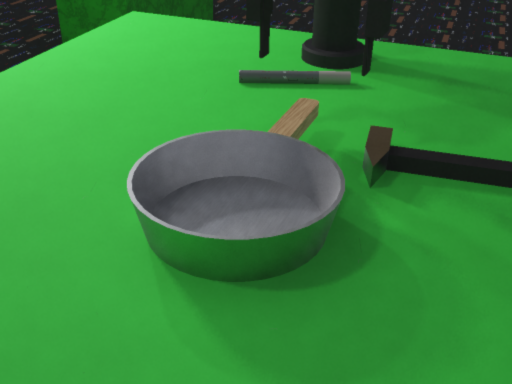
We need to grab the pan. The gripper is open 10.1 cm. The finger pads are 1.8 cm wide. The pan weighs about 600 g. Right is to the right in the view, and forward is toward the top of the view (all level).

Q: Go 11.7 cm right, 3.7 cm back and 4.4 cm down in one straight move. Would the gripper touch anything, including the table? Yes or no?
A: No
